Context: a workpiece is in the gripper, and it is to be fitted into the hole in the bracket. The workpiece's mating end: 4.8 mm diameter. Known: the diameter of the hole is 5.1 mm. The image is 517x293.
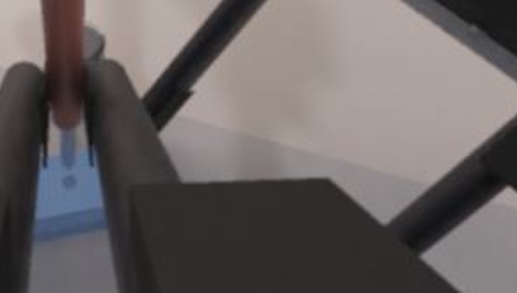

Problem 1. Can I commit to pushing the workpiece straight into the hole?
Yes. It's lined up and straight, so guide it straight in.
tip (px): (68, 169)
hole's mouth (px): (69, 182)
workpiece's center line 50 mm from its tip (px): (66, 101)
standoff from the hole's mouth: 13.4 mm
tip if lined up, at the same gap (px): (68, 169)
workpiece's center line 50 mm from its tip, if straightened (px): (66, 101)
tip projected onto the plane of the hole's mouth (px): (69, 182)
